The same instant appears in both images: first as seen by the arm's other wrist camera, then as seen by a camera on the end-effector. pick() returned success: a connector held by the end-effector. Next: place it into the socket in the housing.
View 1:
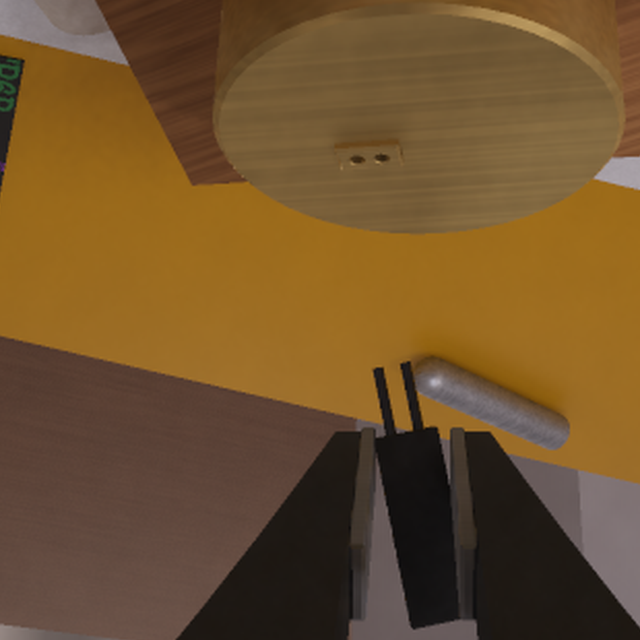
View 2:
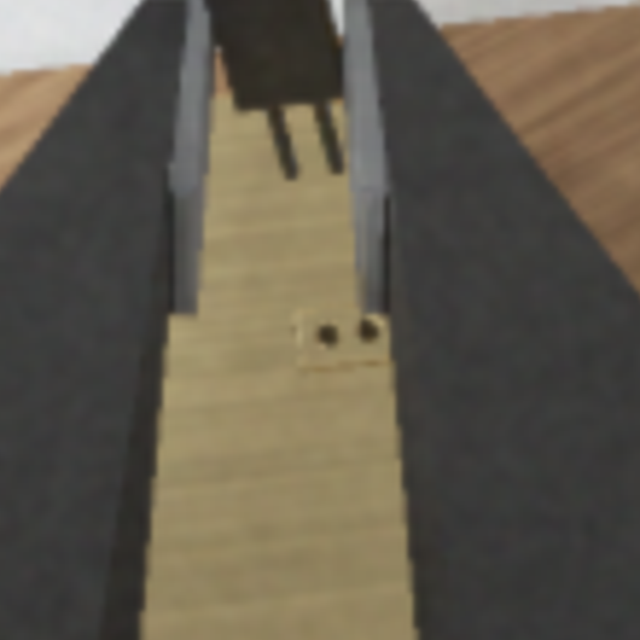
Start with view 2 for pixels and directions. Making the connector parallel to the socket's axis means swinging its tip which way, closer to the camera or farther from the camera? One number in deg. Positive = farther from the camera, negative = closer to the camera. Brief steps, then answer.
Tip at (314, 170)
10 mm back along its center line: (287, 73)
If it were straight, that would be at (315, 104)
The difference has a component of 34.1 px farther from the camera
At about 12.24 px/mm, that's 34.1 / 12.24 = 2.8 mm
Its back end leans asin(2.8 / 10) = 16° that way, so its tip points closer to the camera
Final answer: 16
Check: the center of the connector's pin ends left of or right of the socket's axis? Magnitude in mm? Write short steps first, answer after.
Tip at (314, 170), socket at (348, 331)
Gap along the axis ≈ 31.2 mm
Pushed straight in, it lands at (309, 344)
Its miss has a component of 38.2 px left
Scale that way ≈ 11.69 px/mm
Offset = 38.2 / 11.69 = 3.3 mm
Final answer: 3.3 mm left
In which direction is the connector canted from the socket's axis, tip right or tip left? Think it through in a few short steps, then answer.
Tip at (314, 170)
10 mm back along its center line: (287, 73)
If it were straight, that would be at (315, 104)
The difference has a component of 29.7 px left
At about 13.85 px/mm, that's 29.7 / 13.85 = 2.1 mm
Its back end leans asin(2.1 / 10) = 12° that way, so its tip points right
Final answer: right
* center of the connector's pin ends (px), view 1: (391, 365)
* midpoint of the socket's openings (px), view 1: (369, 159)
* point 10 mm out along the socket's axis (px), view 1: (368, 223)
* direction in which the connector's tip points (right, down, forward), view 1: [-0.20, -0.96, 0.19]
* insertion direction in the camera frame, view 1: [0.00, -0.88, 0.47]
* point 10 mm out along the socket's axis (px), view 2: (351, 280)
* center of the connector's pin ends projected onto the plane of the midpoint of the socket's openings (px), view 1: (393, 155)
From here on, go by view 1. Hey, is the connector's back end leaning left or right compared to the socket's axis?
right
